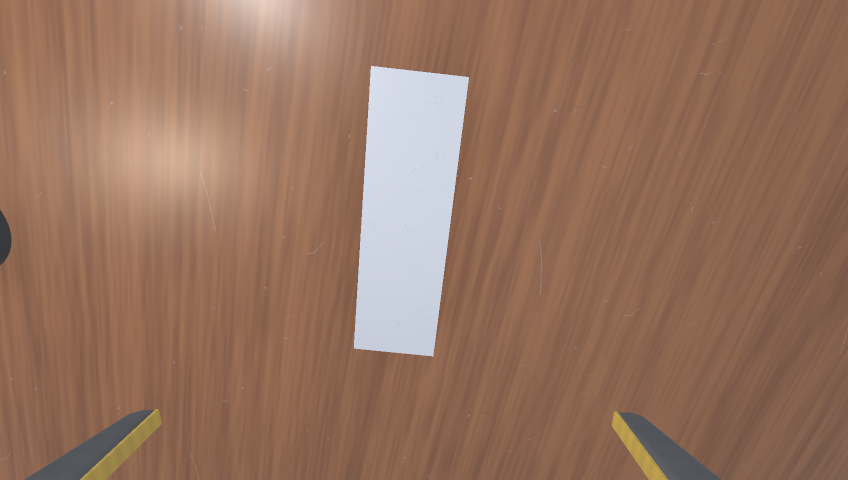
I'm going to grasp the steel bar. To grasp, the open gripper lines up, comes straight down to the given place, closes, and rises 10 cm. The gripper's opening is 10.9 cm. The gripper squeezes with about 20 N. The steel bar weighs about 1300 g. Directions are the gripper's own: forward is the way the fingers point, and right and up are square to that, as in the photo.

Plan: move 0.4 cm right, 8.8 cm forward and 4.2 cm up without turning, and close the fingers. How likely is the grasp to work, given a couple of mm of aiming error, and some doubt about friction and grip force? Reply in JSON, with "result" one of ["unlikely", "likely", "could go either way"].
{"result": "could go either way"}
